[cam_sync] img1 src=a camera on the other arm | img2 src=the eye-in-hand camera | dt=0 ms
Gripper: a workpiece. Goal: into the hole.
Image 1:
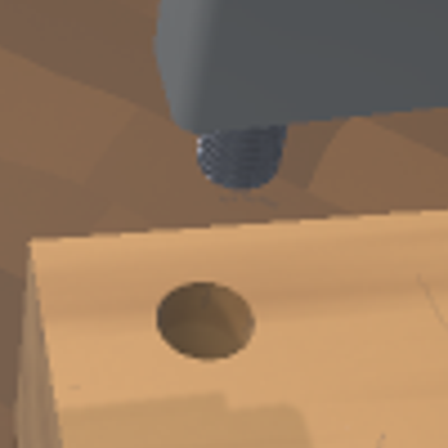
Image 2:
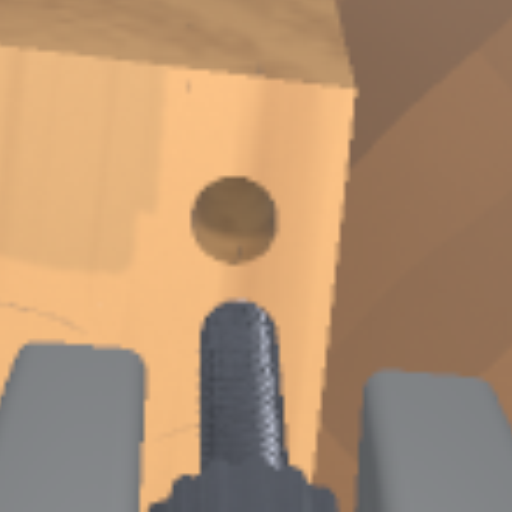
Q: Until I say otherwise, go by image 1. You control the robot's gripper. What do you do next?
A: It's lined up and straight, so slide it straight in.
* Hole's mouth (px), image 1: x=205, y=320
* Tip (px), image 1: x=237, y=160
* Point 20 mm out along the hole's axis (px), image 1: x=235, y=149
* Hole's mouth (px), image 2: x=234, y=220
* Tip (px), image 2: x=238, y=336
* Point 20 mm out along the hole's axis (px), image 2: x=239, y=340
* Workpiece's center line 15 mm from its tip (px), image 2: x=243, y=454
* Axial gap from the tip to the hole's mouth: 18.9 mm
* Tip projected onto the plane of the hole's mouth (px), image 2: x=233, y=223
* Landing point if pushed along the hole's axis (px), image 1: x=208, y=320
